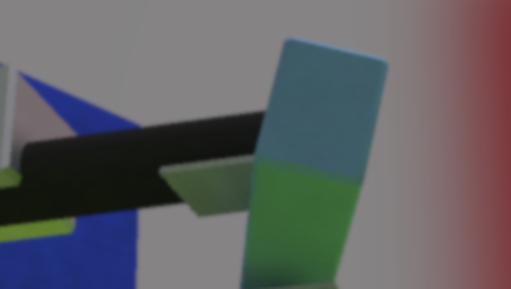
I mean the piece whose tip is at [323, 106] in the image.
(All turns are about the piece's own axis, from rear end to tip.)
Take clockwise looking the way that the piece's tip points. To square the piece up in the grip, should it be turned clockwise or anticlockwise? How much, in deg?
13° clockwise
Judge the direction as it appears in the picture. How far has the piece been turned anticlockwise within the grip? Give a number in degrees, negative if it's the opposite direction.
-13
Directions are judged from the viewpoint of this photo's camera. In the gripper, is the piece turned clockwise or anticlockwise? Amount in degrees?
13° clockwise
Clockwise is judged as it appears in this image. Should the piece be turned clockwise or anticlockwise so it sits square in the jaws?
Anticlockwise
